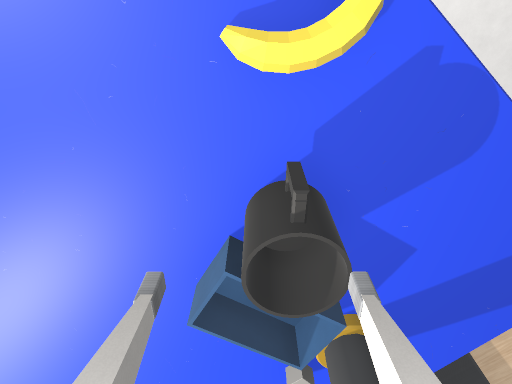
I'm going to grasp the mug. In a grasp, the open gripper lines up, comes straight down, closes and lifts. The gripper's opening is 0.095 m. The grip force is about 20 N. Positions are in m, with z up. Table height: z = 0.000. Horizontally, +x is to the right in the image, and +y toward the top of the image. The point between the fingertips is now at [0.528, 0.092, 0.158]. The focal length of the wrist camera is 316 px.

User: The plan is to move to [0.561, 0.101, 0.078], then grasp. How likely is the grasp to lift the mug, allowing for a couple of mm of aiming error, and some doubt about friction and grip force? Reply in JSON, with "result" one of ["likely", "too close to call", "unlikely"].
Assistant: {"result": "too close to call"}

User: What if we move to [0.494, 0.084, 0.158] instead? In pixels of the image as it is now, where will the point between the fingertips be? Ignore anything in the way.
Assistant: [193, 290]
